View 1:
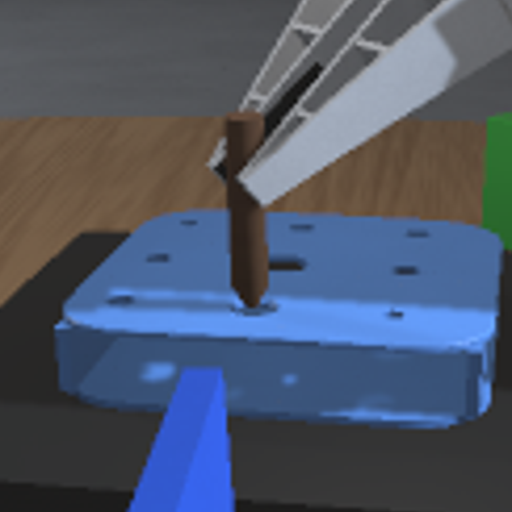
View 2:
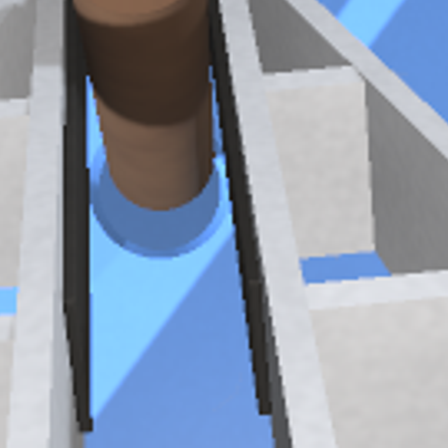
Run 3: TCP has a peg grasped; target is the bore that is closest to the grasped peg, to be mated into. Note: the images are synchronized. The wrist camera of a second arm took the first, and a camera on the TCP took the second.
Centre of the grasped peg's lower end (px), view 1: x=251, y=306
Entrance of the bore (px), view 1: x=254, y=307
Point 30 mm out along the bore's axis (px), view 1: x=252, y=174
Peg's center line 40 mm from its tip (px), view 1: x=243, y=129
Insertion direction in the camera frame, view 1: [-0.03, 0.88, 0.48]
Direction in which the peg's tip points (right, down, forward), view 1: [-0.01, 0.85, 0.53]
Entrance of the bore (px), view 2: x=160, y=183
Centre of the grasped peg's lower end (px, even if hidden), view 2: x=163, y=175
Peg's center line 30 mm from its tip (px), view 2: x=145, y=31
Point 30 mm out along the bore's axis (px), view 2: x=157, y=62
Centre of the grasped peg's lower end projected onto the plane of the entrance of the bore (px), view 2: x=163, y=176
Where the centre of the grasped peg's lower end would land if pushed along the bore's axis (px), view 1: x=251, y=307

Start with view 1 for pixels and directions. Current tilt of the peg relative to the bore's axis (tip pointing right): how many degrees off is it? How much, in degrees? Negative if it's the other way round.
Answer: 2

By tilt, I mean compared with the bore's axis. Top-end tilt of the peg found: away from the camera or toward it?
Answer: The top end is tilted 3° toward the camera.

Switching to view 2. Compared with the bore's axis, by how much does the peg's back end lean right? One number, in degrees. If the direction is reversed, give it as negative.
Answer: -2
